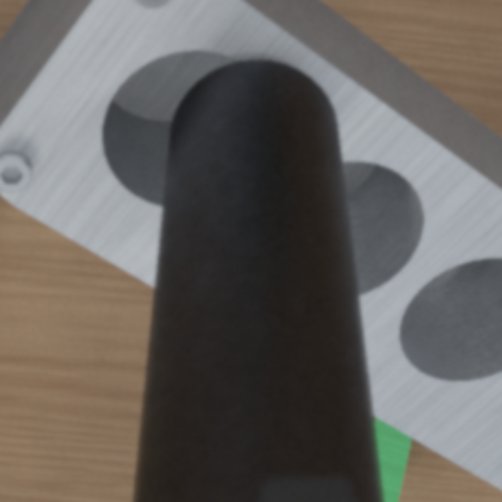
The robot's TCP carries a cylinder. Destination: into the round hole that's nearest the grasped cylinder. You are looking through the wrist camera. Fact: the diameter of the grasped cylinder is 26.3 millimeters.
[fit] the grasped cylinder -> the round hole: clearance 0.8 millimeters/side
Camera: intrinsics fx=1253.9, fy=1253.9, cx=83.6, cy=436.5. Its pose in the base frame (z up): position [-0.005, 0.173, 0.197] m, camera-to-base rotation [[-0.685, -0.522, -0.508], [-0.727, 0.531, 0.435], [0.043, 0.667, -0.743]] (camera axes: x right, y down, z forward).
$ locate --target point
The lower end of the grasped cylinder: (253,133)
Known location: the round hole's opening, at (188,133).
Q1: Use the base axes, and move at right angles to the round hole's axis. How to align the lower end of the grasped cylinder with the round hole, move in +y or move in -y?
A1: +y
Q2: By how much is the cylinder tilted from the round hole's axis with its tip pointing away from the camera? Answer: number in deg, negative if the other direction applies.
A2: +4
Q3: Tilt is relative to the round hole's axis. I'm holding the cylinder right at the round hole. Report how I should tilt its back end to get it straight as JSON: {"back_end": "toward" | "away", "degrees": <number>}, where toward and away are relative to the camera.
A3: {"back_end": "away", "degrees": 4}
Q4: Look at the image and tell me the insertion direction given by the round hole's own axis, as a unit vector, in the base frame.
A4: [0.00, 0.00, -1.00]
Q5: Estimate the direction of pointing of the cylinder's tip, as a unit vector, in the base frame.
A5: [-0.12, -0.08, -0.99]
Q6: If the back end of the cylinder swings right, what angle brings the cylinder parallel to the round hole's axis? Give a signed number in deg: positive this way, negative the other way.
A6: +7
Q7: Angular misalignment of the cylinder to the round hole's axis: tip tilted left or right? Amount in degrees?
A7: 7° right
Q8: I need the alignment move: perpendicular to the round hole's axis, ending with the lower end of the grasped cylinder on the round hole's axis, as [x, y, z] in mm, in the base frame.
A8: [6.4, 7.7, 0.0]
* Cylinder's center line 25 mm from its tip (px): (254,214)
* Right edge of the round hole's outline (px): (274,108)
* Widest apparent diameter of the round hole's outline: 177 px
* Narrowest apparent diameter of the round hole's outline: 155 px
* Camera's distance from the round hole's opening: 20.6 cm
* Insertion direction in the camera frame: [-0.04, -0.67, 0.74]
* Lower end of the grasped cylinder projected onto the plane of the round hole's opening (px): (251,128)
